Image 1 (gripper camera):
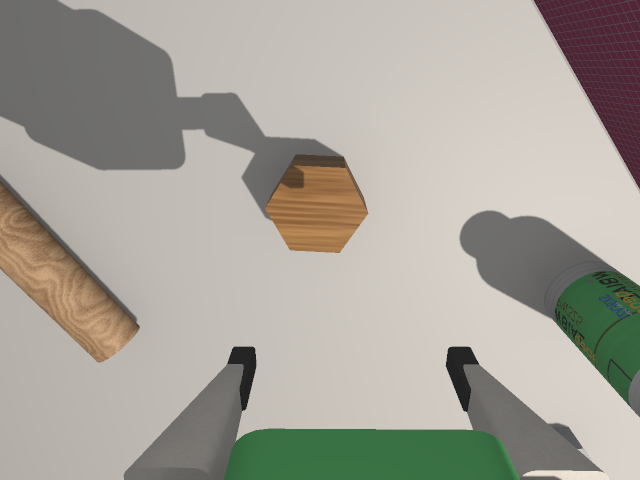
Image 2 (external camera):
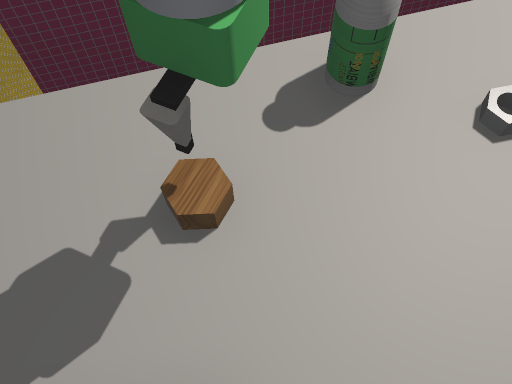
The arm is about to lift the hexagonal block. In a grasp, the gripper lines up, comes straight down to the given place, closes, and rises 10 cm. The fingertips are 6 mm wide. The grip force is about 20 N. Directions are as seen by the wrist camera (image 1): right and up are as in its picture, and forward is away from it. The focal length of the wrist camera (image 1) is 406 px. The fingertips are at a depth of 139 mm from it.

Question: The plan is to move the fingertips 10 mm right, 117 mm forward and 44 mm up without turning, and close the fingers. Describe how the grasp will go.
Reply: A finger hits the hexagonal block on the way in.

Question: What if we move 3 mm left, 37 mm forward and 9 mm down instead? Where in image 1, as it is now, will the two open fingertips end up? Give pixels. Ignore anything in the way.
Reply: (263, 353) and (413, 353)

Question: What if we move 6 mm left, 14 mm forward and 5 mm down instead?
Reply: (245, 358) and (418, 358)

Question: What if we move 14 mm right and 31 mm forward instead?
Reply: (300, 335) and (456, 335)

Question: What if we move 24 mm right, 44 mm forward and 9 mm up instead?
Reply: (324, 309) and (469, 309)
